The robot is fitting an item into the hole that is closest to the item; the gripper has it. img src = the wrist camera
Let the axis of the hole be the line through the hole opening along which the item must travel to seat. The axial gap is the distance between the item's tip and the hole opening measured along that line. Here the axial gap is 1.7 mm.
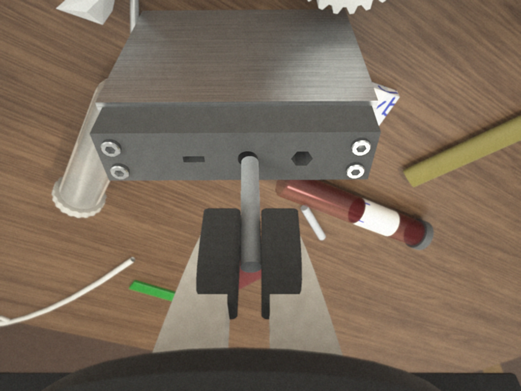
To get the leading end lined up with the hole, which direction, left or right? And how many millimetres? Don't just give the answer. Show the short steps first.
Leading end at (249,162), hole at (247,159)
Gap along the axis ≈ 1.7 mm
Pushed straight in, it lands at (249,159)
Its miss has a component of 2.1 px right
Scale that way ≈ 3.0 px/mm
Offset = 2.1 / 3.0 = 0.7 mm
Answer: left, 0.7 mm

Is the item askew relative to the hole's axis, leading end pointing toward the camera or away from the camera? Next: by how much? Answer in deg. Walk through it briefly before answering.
Leading end at (249,162)
30 mm back along its center line: (250,237)
If it were straight, that would be at (247,235)
The difference has a component of 1.6 px away from the camera
At about 2.16 px/mm, that's 1.6 / 2.16 = 0.7 mm
Its tail end leans asin(0.7 / 30) = 1° that way, so its leading end points toward the camera
Answer: toward, 1 degree
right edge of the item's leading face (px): (258,162)
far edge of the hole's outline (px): (247,166)
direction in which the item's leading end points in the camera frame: [-0.03, -0.75, 0.66]
